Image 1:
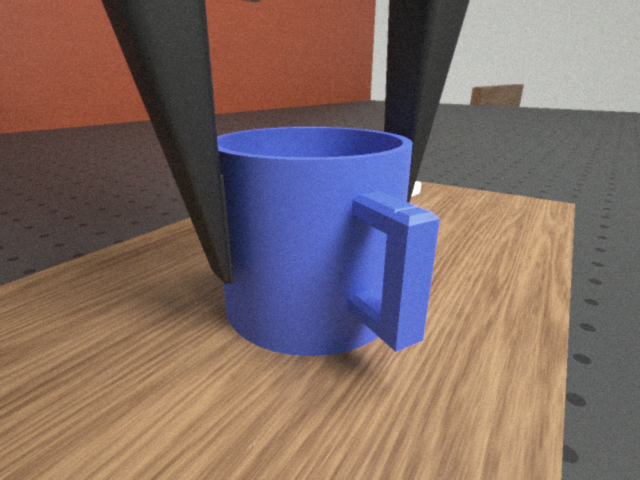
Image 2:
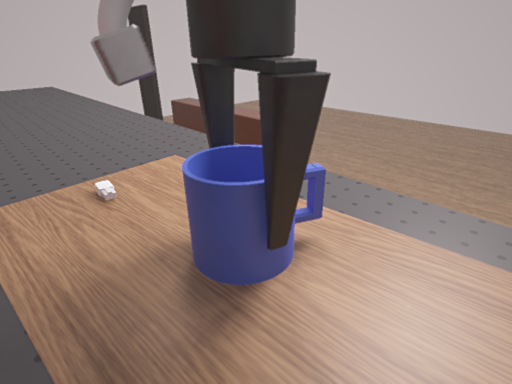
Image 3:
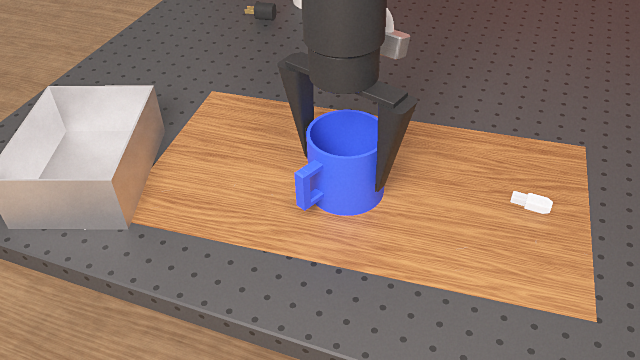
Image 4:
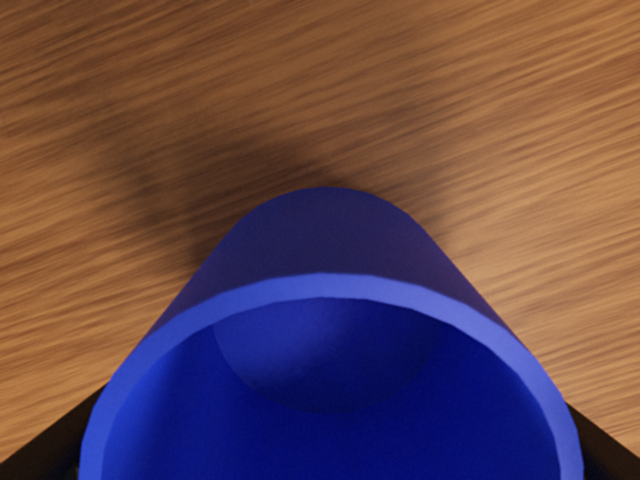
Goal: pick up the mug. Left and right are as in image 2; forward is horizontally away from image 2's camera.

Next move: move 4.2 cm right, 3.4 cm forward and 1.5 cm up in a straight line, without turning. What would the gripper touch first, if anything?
Nothing
